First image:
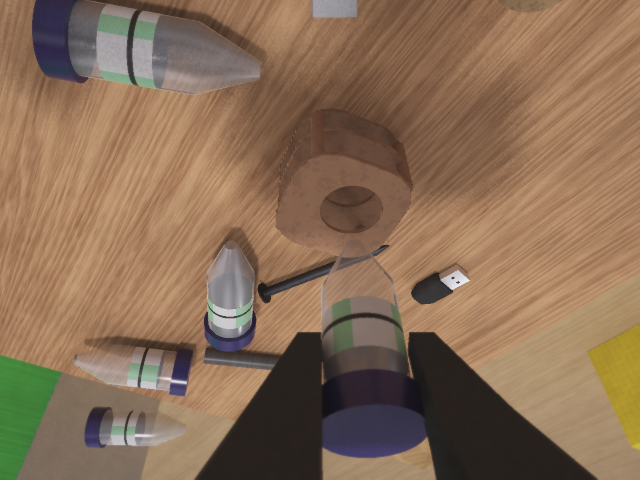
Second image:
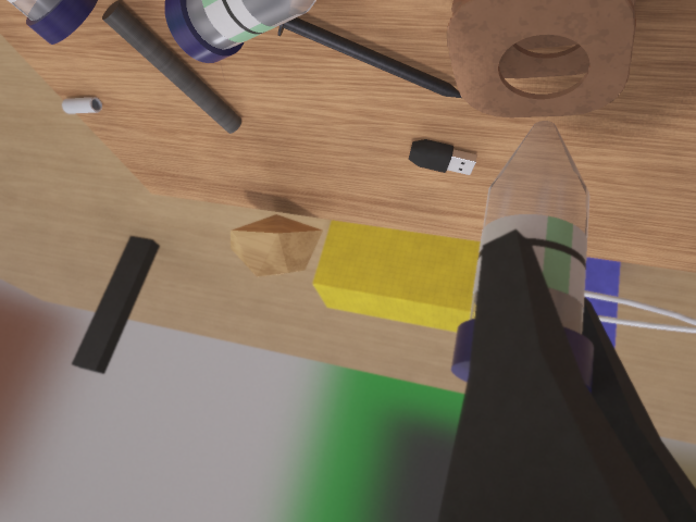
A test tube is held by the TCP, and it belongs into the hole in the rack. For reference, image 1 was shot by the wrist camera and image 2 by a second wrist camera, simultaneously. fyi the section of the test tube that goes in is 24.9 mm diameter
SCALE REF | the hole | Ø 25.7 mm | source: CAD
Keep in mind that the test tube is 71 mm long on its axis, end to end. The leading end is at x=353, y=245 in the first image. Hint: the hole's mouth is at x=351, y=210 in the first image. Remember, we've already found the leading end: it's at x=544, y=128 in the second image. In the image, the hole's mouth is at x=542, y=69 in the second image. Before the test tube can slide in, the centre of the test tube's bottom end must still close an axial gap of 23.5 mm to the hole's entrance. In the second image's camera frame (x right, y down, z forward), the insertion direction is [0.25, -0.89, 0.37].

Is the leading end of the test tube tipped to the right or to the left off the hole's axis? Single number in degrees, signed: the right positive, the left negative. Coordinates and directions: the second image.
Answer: -1

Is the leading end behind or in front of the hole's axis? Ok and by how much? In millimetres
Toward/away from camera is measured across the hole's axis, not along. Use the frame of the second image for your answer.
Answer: in front, 2 mm

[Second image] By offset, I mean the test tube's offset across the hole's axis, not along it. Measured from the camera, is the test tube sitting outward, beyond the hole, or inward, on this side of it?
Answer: Inward
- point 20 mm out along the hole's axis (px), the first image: x=354, y=245
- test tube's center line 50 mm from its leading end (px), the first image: x=365, y=363
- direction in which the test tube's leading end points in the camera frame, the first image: [-0.01, -0.68, 0.73]
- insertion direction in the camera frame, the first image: [-0.01, -0.70, 0.72]
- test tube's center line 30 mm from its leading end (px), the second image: x=534, y=222
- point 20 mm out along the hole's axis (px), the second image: x=534, y=122
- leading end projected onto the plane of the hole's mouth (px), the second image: x=553, y=63
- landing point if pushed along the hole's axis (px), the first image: x=350, y=204

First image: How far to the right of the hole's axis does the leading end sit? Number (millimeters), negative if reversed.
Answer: 0
